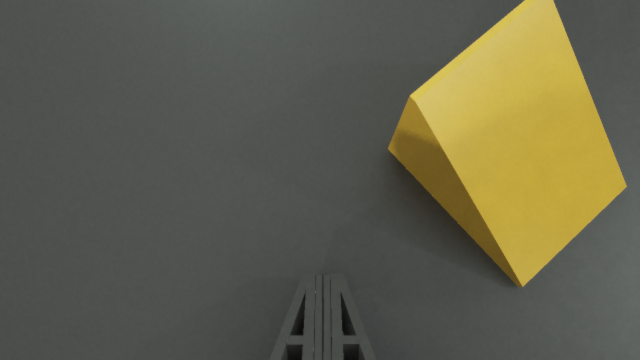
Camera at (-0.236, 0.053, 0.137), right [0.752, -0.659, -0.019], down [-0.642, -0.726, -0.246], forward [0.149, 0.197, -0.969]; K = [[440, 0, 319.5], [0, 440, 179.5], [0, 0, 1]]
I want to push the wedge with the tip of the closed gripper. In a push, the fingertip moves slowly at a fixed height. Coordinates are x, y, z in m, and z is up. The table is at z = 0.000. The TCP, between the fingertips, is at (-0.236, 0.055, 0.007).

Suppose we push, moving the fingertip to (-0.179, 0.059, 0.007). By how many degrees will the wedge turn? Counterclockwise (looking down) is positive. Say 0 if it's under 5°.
-12
